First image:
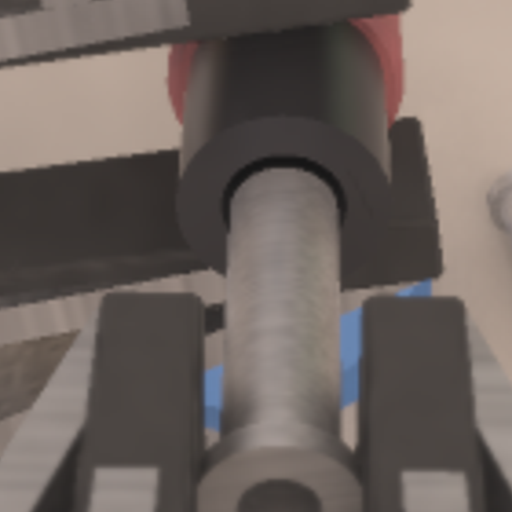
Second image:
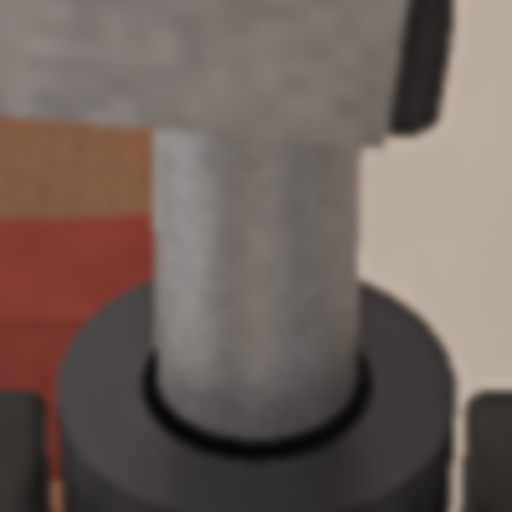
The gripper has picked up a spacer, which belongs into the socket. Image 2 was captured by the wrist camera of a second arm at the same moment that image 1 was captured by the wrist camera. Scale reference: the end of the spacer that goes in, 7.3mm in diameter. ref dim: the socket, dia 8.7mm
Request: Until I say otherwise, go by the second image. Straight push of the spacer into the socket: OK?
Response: Yes. It's lined up and straight, so slide it straight in.
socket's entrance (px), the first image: (284, 206)
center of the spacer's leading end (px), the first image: (284, 211)
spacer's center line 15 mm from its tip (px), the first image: (282, 352)
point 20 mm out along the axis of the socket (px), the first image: (281, 399)
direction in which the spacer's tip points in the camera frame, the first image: [0.00, -0.56, 0.83]
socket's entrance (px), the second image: (257, 383)
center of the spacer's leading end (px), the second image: (257, 371)
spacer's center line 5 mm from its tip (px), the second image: (257, 265)
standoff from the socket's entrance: 0.6 mm
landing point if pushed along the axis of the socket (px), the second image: (257, 383)
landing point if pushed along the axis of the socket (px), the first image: (284, 206)
